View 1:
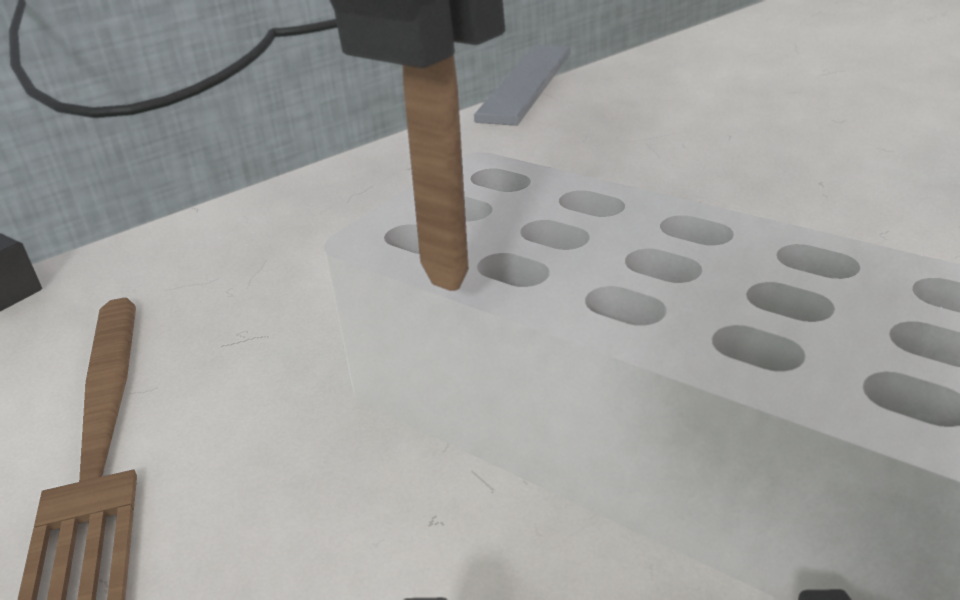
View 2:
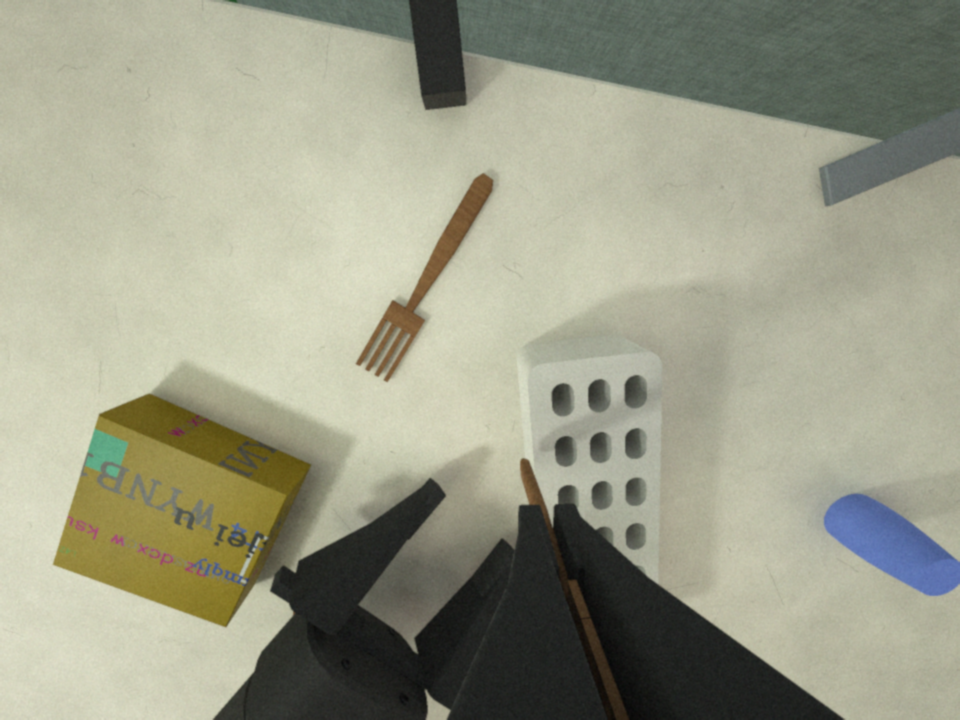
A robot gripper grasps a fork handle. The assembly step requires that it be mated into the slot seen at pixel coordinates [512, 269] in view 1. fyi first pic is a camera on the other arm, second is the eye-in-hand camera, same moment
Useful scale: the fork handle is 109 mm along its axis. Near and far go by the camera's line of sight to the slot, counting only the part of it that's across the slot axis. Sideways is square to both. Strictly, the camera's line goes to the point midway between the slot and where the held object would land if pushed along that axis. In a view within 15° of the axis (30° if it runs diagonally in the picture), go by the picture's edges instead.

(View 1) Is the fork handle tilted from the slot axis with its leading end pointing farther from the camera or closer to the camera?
Closer
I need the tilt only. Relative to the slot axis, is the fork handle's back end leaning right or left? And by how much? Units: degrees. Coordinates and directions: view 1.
Right, 1°
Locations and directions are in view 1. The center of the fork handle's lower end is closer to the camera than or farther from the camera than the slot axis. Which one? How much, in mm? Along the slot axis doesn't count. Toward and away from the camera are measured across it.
Closer, 15 mm
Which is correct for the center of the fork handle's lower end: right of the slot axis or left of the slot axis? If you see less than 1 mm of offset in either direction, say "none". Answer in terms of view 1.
Left
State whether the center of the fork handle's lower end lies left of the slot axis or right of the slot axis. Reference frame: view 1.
Left
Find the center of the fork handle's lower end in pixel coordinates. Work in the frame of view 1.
[445, 284]
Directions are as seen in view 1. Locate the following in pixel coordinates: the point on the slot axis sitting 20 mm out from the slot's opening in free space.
[507, 176]
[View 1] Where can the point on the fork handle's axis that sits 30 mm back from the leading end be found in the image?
[432, 120]
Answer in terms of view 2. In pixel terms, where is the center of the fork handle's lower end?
[523, 464]
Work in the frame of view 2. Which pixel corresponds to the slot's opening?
[565, 451]
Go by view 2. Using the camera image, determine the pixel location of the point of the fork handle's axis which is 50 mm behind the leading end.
[551, 549]
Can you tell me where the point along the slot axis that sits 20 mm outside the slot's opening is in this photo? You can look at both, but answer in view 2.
[578, 475]
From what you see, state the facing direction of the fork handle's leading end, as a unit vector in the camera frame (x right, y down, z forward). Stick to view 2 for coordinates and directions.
[-0.06, -0.27, 0.96]
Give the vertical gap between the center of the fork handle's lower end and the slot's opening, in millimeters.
8 mm
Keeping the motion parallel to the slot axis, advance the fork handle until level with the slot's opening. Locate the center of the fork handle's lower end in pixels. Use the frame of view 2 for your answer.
[521, 455]
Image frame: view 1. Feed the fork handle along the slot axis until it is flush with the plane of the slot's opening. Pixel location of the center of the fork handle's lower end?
[449, 320]
